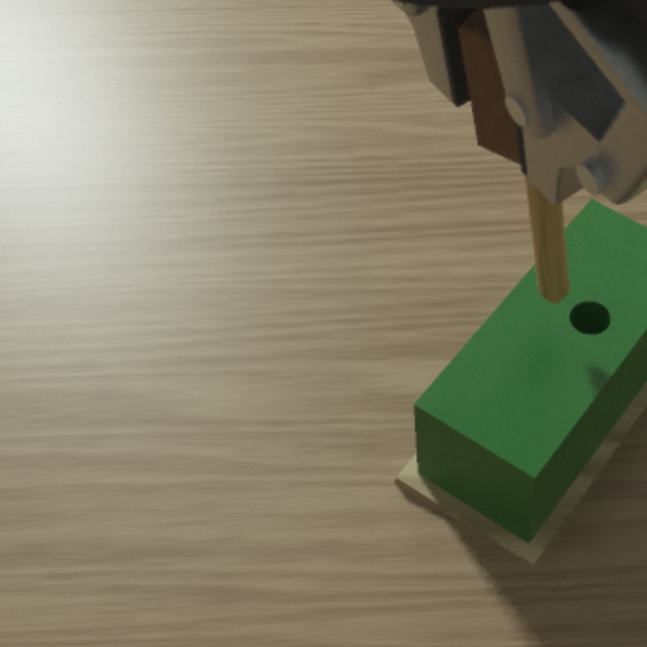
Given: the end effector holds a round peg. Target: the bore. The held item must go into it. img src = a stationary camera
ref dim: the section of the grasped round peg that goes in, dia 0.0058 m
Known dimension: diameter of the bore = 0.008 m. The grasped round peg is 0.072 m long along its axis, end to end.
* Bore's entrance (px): (590, 317)
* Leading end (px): (555, 298)
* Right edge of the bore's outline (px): (610, 320)
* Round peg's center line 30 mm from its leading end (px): (544, 199)
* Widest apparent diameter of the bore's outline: 42 px
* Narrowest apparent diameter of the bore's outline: 33 px
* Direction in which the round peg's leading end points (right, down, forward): [0.05, 0.59, 0.80]
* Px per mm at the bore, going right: 5.2
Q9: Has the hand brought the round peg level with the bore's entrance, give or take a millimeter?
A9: No
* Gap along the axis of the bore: 7.1 mm
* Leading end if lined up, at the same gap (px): (593, 295)
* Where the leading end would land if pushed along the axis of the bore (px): (553, 320)
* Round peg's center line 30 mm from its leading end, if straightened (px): (565, 191)
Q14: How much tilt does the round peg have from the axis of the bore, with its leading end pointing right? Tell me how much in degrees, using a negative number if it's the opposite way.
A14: 6.2
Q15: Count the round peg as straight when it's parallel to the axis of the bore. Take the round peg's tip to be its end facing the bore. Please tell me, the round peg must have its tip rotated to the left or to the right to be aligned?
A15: To the left.
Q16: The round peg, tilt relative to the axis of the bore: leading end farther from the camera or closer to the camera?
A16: Farther
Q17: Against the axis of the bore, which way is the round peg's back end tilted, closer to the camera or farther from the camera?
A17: Closer
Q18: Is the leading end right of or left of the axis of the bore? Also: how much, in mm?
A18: Left, 7.0 mm
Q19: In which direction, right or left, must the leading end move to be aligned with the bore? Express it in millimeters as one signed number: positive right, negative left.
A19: 7.0
